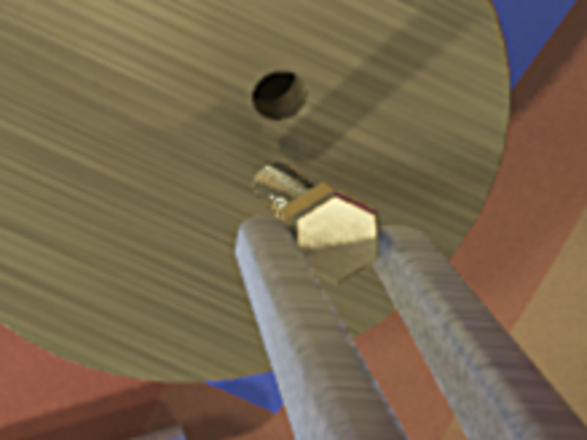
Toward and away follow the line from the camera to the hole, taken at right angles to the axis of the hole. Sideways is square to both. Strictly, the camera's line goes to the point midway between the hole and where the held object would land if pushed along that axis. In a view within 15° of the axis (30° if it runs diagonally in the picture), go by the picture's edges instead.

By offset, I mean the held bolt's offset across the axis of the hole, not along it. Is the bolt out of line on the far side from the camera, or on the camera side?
On the far side from the camera, 9 mm.

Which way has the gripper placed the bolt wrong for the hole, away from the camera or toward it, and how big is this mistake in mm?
Away from the camera, 9 mm.

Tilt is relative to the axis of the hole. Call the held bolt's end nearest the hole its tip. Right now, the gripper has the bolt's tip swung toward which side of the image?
Left

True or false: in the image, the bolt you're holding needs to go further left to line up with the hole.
False

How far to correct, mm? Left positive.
-6 mm

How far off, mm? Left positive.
6 mm

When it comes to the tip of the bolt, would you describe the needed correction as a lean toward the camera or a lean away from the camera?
Toward

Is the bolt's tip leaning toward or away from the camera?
It's leaning away from the camera.
